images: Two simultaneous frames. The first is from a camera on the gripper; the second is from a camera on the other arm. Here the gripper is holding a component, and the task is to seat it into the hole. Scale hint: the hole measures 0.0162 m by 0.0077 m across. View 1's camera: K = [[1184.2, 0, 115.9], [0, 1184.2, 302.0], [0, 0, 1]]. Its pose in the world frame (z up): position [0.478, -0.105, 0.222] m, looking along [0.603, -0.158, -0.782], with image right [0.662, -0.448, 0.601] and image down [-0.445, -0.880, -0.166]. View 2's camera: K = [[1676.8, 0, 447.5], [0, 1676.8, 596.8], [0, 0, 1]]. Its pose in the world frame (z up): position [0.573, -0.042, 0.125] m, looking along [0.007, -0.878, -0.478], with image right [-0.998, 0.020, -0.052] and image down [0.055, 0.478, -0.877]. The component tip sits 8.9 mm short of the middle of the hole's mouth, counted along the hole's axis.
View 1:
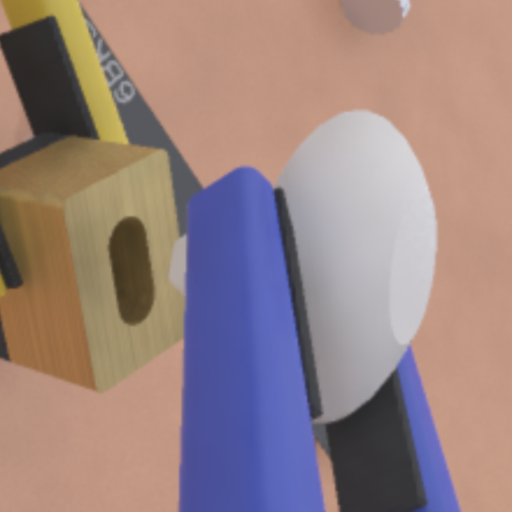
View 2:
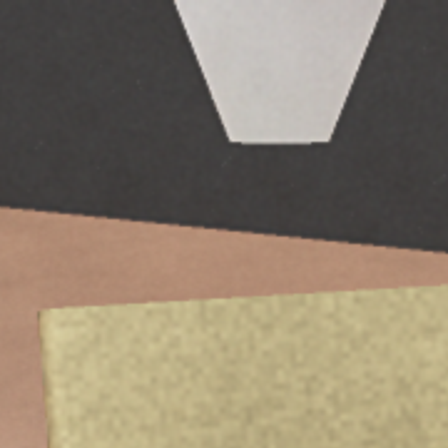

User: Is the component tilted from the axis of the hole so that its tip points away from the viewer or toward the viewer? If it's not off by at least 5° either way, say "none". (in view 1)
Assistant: away

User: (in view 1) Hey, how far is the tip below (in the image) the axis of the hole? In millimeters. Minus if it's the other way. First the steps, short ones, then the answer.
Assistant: Tip at x=178, y=262, hole at x=132, y=271
Gap along the axis ≈ 8.9 mm
Pushed straight in, it lands at x=129, y=251
Its miss has a component of 19.2 px toward the top of the picture
Scale that way ≈ 7.23 px/mm
Offset = 19.2 / 7.23 = 2.7 mm
=> -2.7

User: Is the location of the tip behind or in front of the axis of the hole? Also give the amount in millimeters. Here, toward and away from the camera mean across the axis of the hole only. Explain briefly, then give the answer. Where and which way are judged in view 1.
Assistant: View 1: tip at x=178, y=262, hole at x=132, y=271
View 2: tip at x=280, y=141, hole at x=300, y=320
Let g be the gap along the axis, d the offset away from view 1's camera, and s the offset downward in view 1
s ≈ -2.7 mm
In view 1 it looks 5.7 mm out along the axis: 0.76 g + 0.65 d + 0.01 s = 5.7
In view 2 it looks 9.1 mm out along the axis: 1.0 g - 0.05 d - 0.06 s = 9.1
Solving: g = 8.9 mm, d = -1.5 mm
=> 1.5 mm in front

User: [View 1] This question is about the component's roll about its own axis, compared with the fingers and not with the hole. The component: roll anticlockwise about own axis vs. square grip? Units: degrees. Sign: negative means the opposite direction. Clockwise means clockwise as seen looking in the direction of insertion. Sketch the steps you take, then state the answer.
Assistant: Across its tip, its midline runs from x=174, y=285 to x=182, y=239
Square in the fingers, that would run from x=168, y=282 to x=188, y=243
So it's rolled about 22° anticlockwise
=> 22

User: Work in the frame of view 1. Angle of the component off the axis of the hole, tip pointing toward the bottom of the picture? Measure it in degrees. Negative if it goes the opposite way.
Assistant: 7

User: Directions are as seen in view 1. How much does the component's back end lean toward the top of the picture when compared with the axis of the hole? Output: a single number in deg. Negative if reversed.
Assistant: 7

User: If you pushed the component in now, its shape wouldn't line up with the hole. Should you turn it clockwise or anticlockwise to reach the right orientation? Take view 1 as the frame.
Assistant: Turn it anticlockwise.

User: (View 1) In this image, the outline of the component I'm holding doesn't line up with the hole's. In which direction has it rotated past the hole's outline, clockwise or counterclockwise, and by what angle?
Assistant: Clockwise, 34°.
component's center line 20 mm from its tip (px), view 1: x=287, y=264
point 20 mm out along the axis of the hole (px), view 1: x=247, y=299
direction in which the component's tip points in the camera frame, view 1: [-0.61, -0.04, 0.79]
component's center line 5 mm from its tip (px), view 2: x=281, y=38
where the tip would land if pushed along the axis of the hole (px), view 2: x=291, y=315
